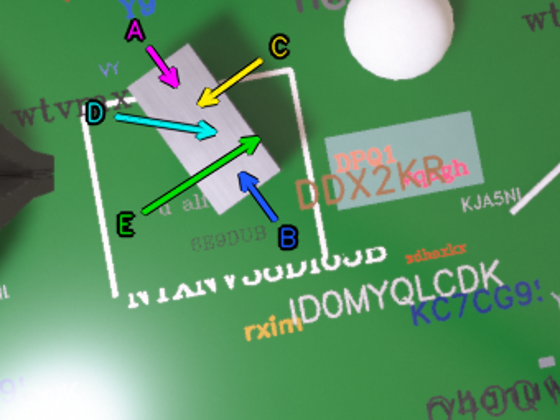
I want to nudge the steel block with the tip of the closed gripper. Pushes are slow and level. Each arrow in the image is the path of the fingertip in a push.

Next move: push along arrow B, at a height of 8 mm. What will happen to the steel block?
It slides along with almost no turn.
